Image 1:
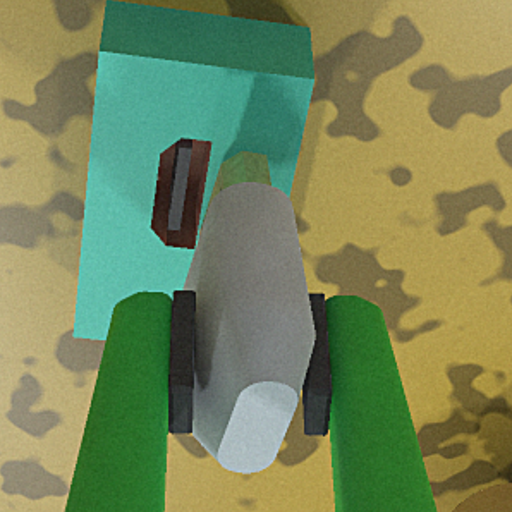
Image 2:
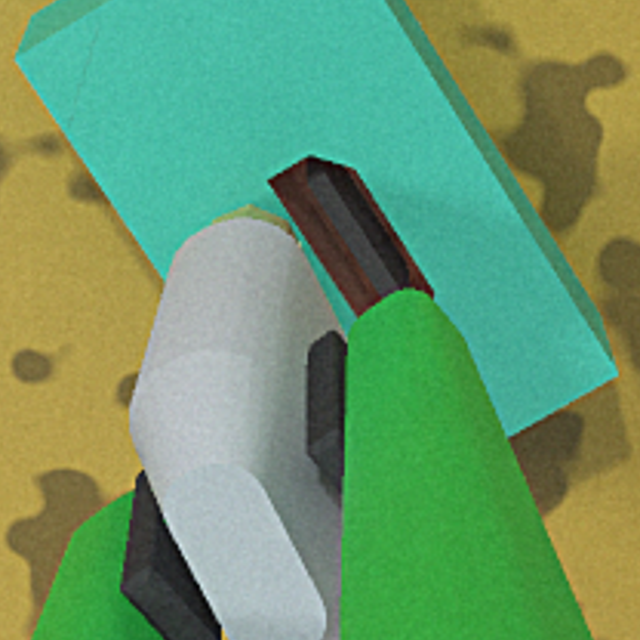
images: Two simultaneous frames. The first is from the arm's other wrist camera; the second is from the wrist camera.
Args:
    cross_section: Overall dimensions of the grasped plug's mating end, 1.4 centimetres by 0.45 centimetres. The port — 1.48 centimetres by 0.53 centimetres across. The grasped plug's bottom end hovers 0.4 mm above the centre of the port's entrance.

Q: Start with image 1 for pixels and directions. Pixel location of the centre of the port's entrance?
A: x=179, y=194
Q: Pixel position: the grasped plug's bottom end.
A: x=229, y=201
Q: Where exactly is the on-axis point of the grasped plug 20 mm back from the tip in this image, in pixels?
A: x=244, y=323
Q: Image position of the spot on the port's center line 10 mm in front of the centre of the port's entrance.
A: x=176, y=251
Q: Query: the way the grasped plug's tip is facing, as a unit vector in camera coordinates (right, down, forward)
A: [-0.10, -0.67, 0.74]
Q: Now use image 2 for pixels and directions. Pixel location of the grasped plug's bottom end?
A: x=289, y=296
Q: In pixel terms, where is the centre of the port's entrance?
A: x=360, y=251
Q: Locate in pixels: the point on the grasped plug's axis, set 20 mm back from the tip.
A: x=266, y=438
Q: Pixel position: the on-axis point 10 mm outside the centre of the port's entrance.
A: x=364, y=309
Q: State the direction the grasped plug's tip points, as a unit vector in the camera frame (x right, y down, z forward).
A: [0.04, -0.32, 0.95]
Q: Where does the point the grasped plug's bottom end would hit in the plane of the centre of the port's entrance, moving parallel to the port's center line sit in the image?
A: x=289, y=294
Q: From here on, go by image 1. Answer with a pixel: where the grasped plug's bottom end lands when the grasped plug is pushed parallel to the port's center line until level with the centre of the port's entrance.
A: x=229, y=199
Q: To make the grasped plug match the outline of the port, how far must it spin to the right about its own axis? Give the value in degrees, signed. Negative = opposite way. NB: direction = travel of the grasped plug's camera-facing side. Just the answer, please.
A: -6.7
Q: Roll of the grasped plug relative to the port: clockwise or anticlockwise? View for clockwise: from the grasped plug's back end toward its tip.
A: clockwise
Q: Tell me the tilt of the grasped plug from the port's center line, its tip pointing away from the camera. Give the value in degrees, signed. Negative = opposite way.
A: -0.5
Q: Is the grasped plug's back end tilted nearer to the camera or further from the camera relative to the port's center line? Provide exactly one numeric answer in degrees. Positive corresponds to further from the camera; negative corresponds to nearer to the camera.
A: 0.5
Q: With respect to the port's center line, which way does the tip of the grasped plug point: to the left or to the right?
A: left
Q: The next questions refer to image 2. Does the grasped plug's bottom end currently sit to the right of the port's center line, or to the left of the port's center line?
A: left
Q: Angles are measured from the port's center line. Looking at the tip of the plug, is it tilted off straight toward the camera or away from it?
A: Toward
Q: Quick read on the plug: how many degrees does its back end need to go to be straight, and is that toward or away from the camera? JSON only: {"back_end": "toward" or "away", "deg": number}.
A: {"back_end": "toward", "deg": 2.1}
